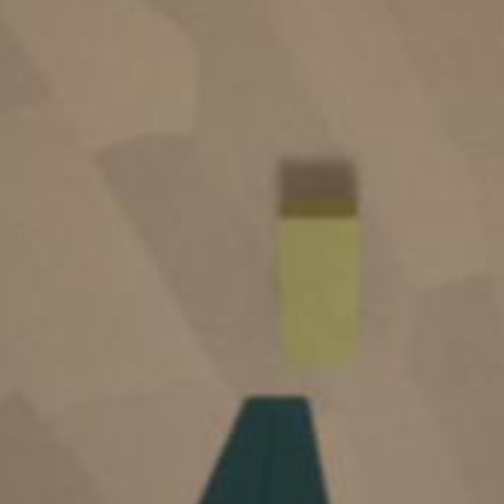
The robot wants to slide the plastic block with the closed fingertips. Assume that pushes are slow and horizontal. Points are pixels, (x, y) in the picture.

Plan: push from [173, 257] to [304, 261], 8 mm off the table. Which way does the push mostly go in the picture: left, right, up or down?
right

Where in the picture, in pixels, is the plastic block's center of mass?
[320, 283]

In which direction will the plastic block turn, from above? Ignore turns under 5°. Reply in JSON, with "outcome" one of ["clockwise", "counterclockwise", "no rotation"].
{"outcome": "clockwise"}
